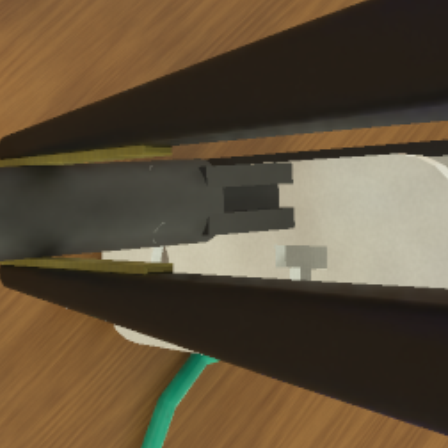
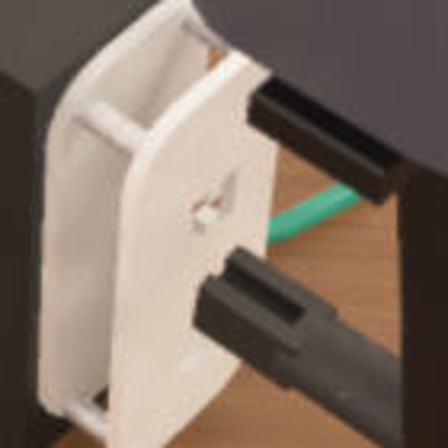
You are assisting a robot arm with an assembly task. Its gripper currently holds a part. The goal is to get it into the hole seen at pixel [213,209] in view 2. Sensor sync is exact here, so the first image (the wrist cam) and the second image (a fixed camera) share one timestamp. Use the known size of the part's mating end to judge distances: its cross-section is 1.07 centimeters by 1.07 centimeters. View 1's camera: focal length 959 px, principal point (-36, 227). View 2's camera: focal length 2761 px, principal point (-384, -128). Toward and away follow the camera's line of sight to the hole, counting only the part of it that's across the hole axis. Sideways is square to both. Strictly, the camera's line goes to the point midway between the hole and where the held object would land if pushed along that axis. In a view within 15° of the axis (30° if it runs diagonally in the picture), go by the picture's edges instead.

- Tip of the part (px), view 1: (270, 195)
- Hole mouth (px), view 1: (300, 277)
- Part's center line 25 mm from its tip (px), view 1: (149, 204)
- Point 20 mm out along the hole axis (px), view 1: (216, 283)
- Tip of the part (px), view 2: (214, 284)
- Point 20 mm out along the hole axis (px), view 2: (316, 276)
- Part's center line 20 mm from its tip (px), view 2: (323, 357)
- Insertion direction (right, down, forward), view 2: [-0.68, -0.46, 0.57]
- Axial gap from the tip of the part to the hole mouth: 11.2 mm
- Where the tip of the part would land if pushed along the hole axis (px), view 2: (157, 245)
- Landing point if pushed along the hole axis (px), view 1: (316, 195)

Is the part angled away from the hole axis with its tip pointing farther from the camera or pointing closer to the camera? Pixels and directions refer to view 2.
Closer

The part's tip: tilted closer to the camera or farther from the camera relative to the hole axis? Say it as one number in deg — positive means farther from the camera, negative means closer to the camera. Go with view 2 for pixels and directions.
-4

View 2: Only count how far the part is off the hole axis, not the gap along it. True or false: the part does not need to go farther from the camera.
False

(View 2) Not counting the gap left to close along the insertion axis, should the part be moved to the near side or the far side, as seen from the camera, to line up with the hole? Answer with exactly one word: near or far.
far

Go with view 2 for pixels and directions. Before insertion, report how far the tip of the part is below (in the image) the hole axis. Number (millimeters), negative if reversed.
9.8

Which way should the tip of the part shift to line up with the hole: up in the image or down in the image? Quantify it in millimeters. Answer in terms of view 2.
9.8 mm up
